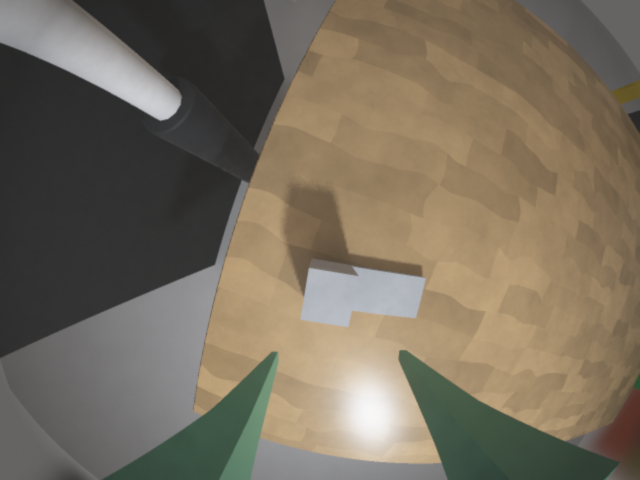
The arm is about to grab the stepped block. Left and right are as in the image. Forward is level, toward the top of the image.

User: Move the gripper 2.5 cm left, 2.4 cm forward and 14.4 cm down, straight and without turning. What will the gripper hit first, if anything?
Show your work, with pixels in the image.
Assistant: Path of the gripper's tip: [339, 357] to [306, 267]
Height above the table: 17.8 cm to 3.4 cm
After 11.8 cm, a finger hits the stepped block at [344, 274].
Answer: The stepped block

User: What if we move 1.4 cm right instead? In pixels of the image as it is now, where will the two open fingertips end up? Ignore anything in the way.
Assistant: [304, 357] and [422, 352]

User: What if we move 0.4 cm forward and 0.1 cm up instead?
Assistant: [277, 350] and [399, 349]
